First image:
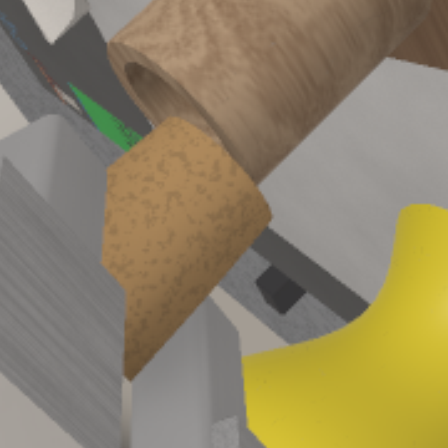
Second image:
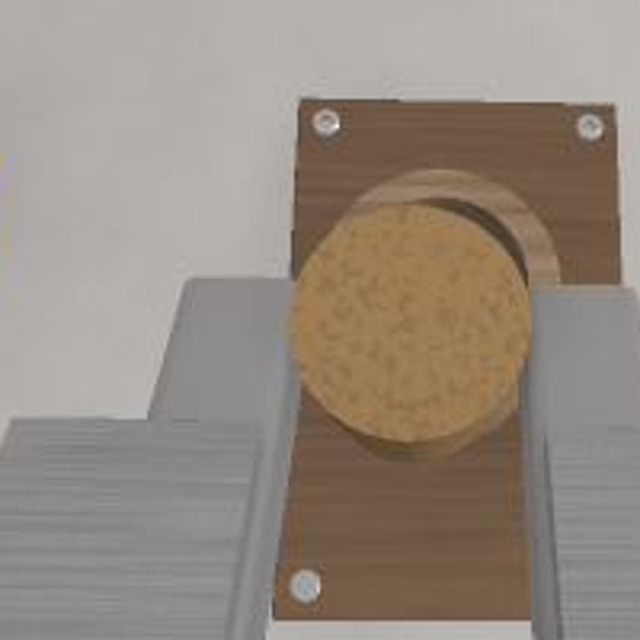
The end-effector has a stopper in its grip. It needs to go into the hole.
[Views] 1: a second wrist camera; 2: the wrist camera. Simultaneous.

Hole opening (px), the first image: (178, 119)
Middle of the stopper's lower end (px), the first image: (218, 170)
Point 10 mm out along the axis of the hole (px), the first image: (136, 159)
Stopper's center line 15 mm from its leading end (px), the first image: (151, 237)
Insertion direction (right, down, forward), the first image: [0.70, -0.69, 0.18]
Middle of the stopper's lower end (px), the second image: (413, 378)
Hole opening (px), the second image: (438, 281)
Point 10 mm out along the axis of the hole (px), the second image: (439, 260)
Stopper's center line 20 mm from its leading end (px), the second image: (411, 345)
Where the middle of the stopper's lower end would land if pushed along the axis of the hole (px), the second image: (414, 384)
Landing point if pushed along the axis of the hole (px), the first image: (235, 154)
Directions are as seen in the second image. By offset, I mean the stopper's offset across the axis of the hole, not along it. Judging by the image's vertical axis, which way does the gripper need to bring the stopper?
Up
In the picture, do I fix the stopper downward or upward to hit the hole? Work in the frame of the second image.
Fix it upward in the picture.
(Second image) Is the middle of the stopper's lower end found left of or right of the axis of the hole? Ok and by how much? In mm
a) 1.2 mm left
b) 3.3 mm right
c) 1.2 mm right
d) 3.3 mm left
d
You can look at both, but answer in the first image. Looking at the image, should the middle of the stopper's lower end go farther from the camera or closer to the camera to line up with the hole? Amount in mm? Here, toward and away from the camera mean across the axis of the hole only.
11.1 mm farther
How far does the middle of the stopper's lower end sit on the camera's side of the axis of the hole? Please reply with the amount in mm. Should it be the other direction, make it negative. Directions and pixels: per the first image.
11.1
